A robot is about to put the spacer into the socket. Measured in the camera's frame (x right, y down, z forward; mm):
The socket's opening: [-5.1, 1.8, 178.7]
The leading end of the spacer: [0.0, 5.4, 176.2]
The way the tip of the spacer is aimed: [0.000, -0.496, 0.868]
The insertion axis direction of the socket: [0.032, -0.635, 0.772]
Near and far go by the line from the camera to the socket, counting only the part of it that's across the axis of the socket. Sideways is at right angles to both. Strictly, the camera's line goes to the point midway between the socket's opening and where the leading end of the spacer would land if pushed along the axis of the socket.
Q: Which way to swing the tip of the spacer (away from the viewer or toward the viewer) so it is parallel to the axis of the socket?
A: Toward

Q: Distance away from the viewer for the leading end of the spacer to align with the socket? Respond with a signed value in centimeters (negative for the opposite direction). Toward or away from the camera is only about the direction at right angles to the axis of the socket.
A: -0.09

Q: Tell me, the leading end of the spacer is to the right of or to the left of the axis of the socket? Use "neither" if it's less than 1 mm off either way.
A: Right

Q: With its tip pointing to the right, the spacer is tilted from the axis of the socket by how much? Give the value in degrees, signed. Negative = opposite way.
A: -1
